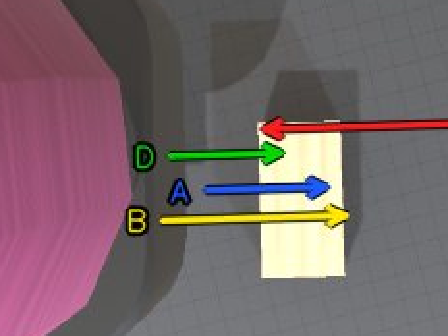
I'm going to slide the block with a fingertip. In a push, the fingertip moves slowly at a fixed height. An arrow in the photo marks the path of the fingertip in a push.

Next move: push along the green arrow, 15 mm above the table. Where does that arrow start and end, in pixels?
From [170, 156] to [280, 153]

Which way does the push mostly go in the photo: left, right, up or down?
right

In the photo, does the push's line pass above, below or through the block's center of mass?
Above it

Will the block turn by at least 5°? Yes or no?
Yes
